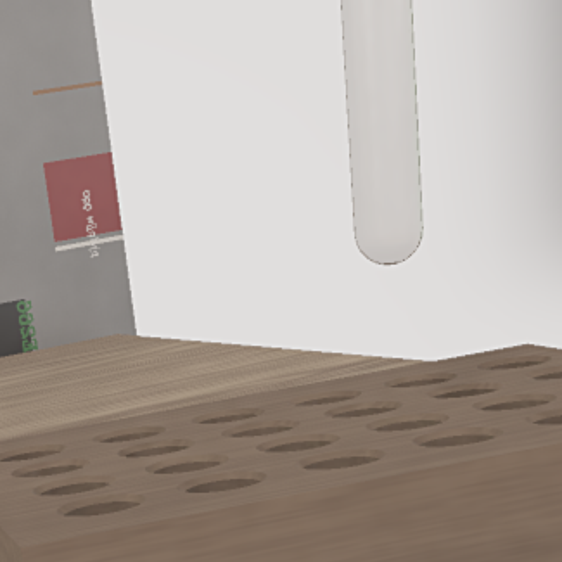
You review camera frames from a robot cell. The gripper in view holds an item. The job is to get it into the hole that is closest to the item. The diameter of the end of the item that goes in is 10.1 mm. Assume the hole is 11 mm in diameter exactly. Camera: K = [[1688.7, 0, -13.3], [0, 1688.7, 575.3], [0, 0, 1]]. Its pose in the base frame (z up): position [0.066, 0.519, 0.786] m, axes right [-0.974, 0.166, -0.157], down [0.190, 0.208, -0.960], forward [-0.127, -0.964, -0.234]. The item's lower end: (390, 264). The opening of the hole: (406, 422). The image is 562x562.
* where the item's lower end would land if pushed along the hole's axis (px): (406, 424)
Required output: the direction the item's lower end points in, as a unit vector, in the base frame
[0.04, -0.02, -1.00]
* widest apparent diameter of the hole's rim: 73 px
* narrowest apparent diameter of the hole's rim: 13 px
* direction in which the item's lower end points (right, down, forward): [0.11, 0.96, 0.24]
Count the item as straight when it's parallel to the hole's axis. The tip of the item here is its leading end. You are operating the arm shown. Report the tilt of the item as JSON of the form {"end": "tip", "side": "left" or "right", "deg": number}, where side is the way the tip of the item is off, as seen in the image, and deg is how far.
{"end": "tip", "side": "left", "deg": 2.6}
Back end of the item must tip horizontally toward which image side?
Left
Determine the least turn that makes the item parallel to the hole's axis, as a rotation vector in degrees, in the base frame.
[1, 2, 0]
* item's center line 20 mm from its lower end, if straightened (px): (376, 128)
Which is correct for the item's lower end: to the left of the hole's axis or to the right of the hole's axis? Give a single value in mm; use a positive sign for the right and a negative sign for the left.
0
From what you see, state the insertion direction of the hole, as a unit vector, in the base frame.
[0.00, 0.00, -1.00]
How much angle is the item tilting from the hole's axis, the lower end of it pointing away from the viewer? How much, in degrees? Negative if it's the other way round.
0.0
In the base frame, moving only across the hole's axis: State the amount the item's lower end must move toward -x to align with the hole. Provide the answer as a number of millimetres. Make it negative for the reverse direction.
1
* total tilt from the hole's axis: 2.6°
